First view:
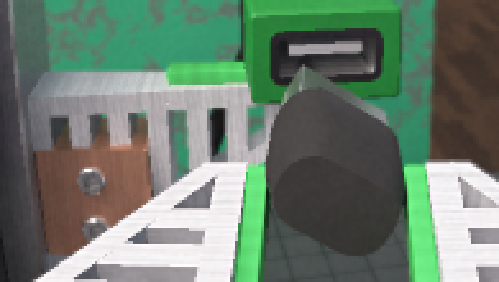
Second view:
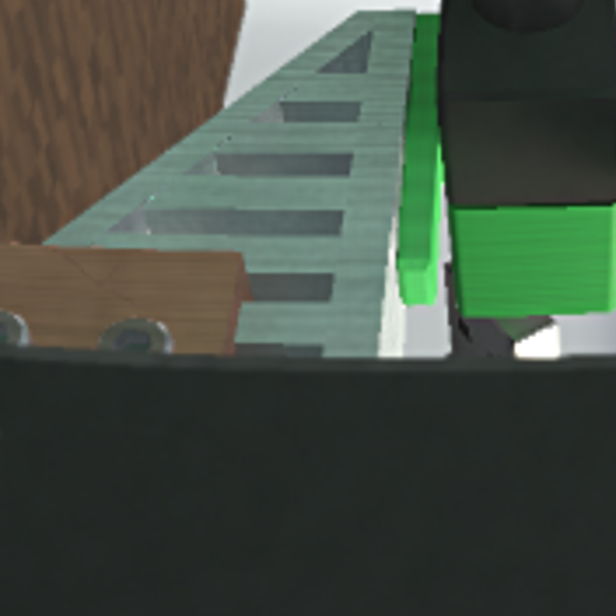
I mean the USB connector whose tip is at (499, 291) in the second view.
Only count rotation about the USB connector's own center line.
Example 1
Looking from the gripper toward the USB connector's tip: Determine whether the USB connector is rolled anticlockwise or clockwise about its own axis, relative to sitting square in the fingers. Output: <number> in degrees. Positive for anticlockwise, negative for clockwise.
-31
